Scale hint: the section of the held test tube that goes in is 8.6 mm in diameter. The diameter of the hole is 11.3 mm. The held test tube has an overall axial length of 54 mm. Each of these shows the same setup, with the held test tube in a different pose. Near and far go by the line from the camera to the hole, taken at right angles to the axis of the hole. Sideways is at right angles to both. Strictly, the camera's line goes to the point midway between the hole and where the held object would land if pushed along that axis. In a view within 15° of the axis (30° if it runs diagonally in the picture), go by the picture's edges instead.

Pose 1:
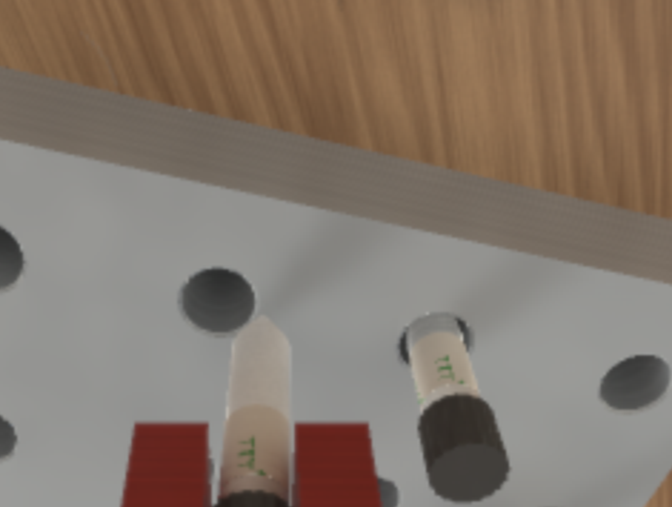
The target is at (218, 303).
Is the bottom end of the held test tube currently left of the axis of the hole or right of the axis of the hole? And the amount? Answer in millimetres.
right, 6.8 mm

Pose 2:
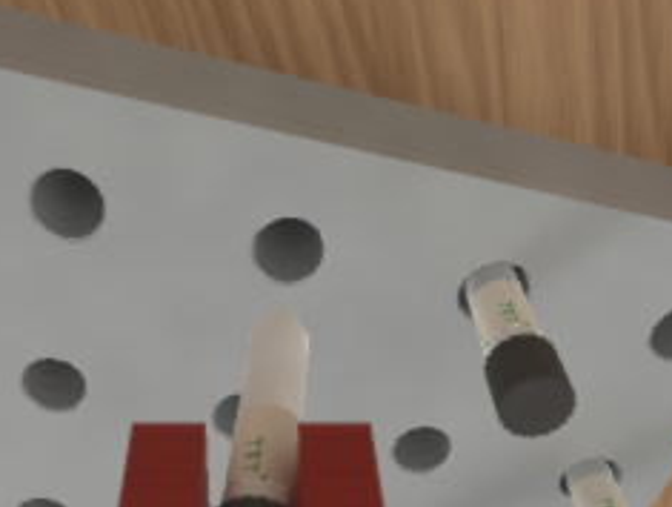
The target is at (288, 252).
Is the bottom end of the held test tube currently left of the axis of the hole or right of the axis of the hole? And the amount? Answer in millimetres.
left, 1.0 mm

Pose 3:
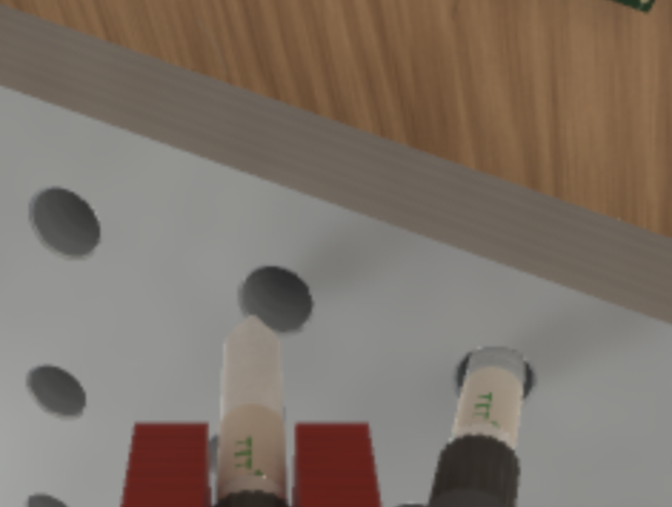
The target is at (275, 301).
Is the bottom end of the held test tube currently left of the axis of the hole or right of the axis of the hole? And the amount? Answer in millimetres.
left, 1.6 mm

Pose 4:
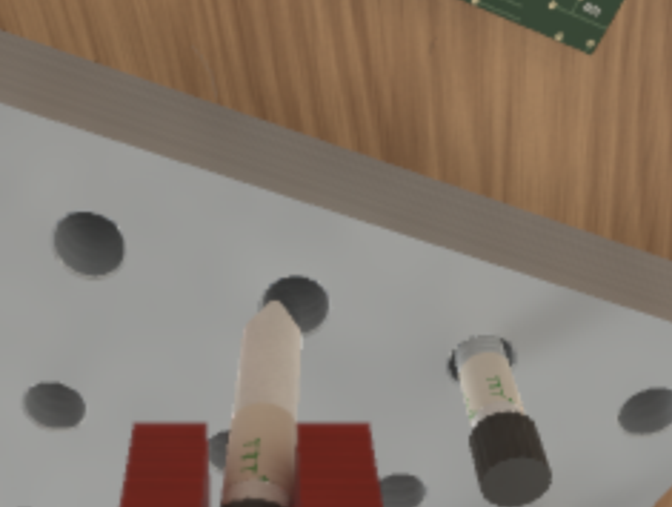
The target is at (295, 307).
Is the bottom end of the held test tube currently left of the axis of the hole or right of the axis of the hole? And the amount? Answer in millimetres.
left, 3.3 mm

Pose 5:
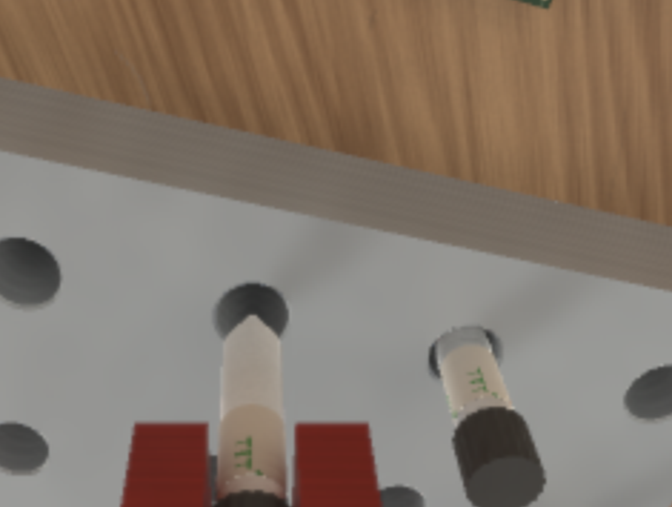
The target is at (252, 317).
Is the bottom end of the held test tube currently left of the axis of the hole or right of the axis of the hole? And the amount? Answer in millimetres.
0.0 mm

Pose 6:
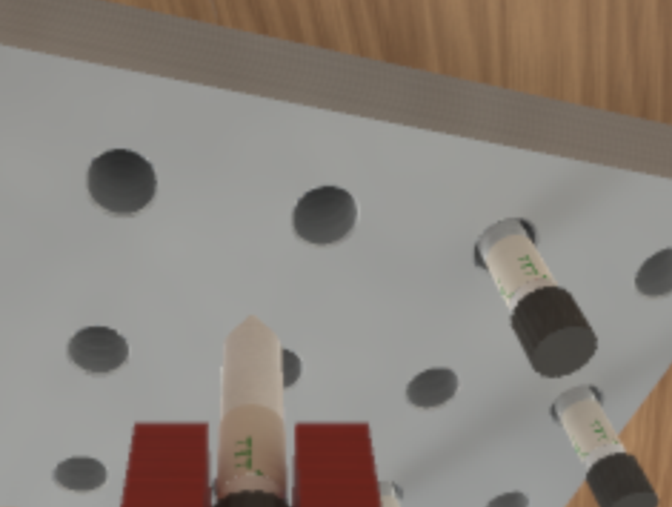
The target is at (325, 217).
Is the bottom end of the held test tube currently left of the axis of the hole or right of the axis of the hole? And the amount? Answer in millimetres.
left, 15.6 mm

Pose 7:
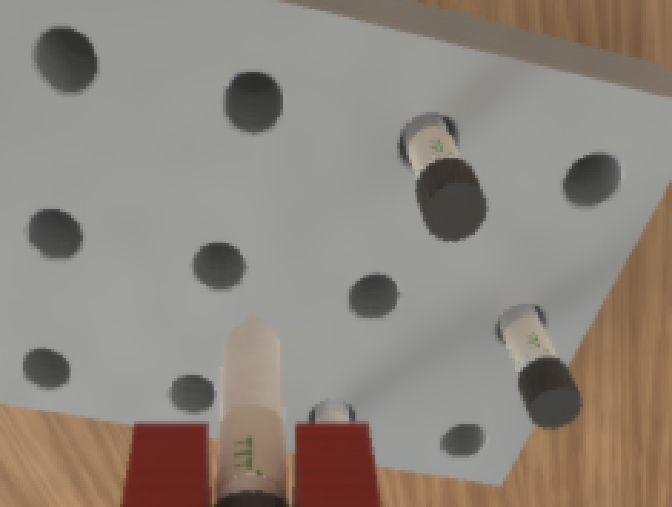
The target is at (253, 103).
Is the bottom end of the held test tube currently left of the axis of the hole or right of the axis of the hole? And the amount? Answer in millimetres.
left, 0.1 mm

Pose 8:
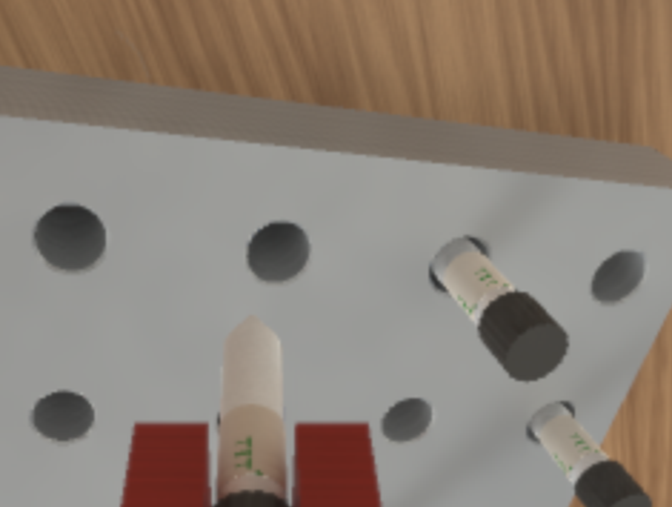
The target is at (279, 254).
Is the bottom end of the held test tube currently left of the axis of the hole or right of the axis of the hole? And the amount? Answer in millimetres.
left, 8.7 mm
